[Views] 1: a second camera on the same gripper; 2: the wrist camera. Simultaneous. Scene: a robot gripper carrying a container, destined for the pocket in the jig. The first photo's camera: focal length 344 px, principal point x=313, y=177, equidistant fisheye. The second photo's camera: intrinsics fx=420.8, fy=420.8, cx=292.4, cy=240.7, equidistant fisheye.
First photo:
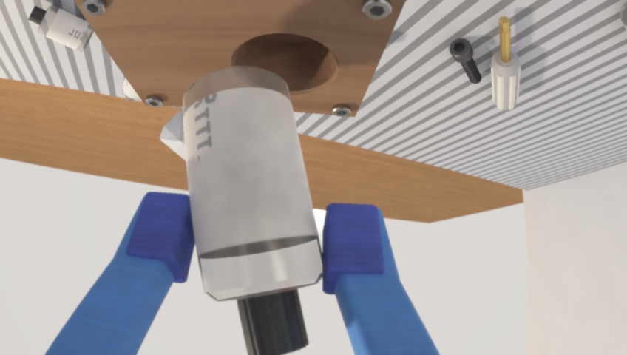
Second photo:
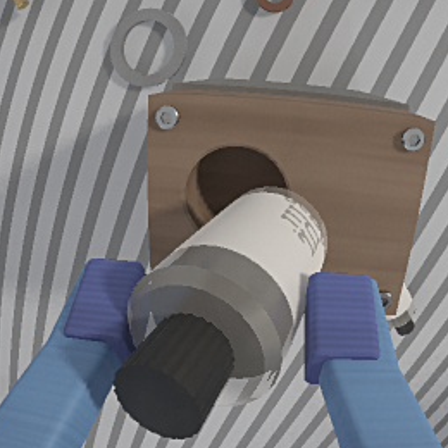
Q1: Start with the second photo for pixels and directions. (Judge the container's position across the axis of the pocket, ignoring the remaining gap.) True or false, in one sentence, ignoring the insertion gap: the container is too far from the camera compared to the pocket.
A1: True, it is too far from the camera.
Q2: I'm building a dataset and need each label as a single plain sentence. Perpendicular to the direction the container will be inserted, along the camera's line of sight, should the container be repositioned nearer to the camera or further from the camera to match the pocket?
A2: It should be repositioned nearer to the camera.
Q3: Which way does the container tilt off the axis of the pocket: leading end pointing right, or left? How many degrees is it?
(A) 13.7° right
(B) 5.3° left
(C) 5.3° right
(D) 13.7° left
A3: A
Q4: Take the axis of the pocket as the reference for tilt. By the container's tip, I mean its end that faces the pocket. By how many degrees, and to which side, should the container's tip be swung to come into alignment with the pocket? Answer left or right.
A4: 13.7 degrees, left
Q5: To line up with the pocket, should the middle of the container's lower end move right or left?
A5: Left
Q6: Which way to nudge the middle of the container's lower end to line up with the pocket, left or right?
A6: Left
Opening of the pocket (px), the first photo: x=285, y=67
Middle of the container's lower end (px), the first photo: x=235, y=92
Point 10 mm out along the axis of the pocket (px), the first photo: x=281, y=100
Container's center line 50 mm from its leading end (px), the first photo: x=270, y=309
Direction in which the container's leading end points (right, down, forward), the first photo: [-0.20, -0.94, 0.26]
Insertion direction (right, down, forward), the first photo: [0.04, -0.96, 0.28]
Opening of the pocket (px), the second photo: x=235, y=198
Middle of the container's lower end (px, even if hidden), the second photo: x=275, y=236
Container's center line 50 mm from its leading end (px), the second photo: x=183, y=365
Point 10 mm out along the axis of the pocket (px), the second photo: x=230, y=210
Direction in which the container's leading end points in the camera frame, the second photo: [0.22, -0.37, 0.90]
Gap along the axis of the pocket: 11.2 mm
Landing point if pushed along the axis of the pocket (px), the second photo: x=276, y=220
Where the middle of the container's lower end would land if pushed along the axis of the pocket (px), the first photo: x=241, y=54
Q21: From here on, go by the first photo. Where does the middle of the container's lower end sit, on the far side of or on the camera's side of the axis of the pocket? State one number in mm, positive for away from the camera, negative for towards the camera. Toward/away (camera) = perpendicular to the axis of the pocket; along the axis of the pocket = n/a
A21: -3.7
